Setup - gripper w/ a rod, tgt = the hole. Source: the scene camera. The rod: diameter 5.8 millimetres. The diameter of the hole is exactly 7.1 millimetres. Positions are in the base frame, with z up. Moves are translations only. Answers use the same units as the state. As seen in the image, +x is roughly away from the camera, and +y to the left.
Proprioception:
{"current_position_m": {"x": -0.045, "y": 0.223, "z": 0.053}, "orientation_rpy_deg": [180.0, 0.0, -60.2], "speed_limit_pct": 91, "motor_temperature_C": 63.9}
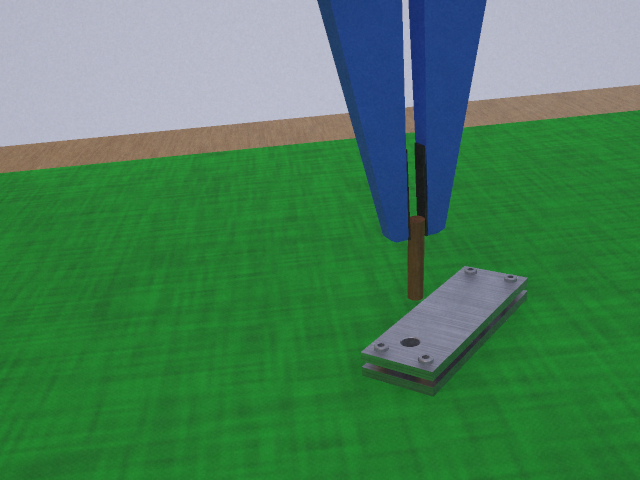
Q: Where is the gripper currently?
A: {"x": -0.045, "y": 0.223, "z": 0.053}

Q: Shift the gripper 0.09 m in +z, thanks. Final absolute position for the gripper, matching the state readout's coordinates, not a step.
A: {"x": -0.045, "y": 0.223, "z": 0.143}

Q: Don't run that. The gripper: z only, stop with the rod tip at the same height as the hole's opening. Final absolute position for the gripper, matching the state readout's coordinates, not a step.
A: {"x": -0.045, "y": 0.223, "z": 0.034}

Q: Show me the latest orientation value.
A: [180.0, 0.0, -60.2]
